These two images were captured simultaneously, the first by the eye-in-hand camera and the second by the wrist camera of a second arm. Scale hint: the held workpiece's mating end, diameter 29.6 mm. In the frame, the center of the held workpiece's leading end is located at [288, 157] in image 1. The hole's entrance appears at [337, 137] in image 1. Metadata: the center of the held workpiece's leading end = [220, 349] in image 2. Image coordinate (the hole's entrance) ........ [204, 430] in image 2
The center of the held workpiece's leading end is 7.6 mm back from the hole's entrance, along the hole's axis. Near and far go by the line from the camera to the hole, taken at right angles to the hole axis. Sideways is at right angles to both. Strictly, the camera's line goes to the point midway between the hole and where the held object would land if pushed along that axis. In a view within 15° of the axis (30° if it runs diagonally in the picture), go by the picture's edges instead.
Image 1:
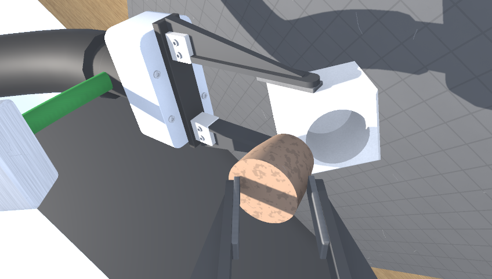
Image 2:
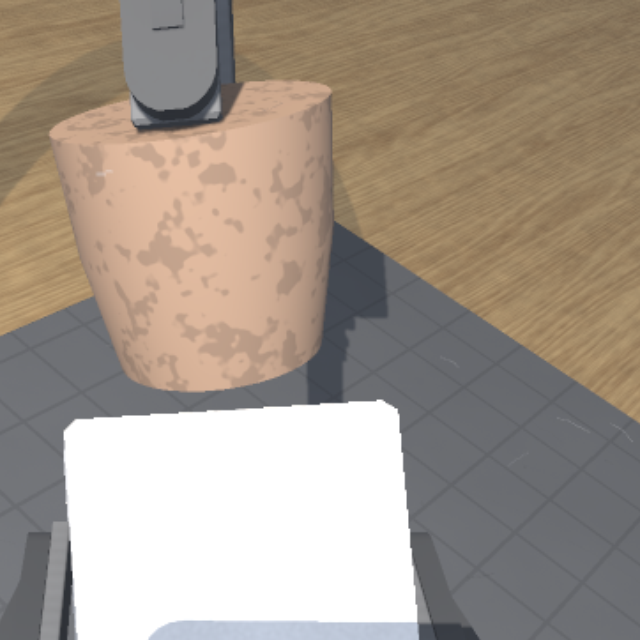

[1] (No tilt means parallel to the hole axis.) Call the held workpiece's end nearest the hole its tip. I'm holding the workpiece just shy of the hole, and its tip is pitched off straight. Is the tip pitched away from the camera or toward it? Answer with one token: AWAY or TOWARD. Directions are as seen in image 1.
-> AWAY

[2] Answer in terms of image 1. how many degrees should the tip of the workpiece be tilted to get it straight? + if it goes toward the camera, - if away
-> +13°

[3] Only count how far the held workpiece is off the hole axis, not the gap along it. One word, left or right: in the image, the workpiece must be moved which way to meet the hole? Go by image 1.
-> right

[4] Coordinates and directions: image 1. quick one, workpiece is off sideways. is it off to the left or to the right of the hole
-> to the left

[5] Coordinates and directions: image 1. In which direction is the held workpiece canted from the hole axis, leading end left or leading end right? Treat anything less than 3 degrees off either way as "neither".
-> Right

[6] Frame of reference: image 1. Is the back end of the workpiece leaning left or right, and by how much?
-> Left, 28°
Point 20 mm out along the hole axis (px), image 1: [349, 162]
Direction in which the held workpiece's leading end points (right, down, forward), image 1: [0.48, -0.47, 0.74]
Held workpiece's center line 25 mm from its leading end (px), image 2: [193, 143]
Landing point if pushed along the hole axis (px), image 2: [225, 411]
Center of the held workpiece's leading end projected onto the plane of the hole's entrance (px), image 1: [286, 147]

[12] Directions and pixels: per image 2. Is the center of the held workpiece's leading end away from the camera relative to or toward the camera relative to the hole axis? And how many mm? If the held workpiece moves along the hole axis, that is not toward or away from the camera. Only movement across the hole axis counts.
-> Toward, 25 mm

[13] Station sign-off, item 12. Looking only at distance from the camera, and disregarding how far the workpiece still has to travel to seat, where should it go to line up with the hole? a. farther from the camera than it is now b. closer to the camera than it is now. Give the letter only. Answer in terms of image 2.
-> a

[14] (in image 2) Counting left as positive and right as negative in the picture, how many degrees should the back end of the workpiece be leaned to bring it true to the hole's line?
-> -3°

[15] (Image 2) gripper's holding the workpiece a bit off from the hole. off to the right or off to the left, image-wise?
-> to the right

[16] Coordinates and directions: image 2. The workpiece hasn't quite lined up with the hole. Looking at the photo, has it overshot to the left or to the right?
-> It has overshot to the right.
